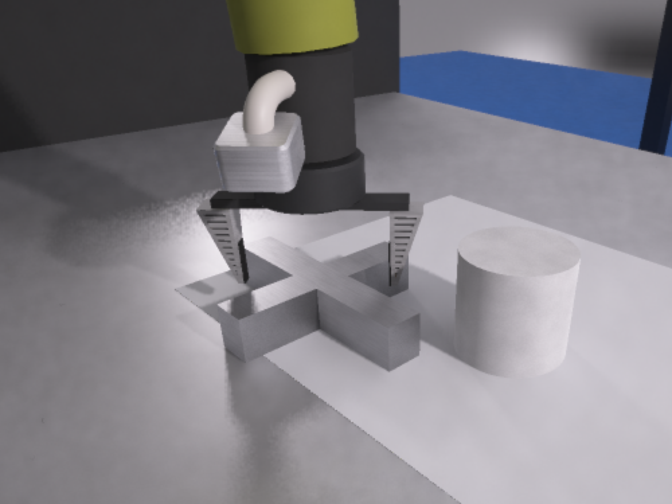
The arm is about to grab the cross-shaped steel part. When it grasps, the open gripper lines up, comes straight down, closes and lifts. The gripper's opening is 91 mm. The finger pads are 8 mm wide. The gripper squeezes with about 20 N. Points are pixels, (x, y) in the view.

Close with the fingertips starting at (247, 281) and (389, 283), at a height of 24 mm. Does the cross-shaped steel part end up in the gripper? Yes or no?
Yes
